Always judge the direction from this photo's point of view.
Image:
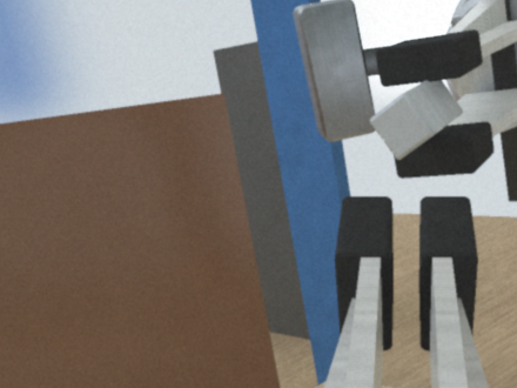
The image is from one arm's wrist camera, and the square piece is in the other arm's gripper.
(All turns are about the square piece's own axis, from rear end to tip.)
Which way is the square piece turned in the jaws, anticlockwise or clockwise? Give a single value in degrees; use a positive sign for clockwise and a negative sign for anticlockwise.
-28
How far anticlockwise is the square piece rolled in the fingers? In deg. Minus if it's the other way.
28
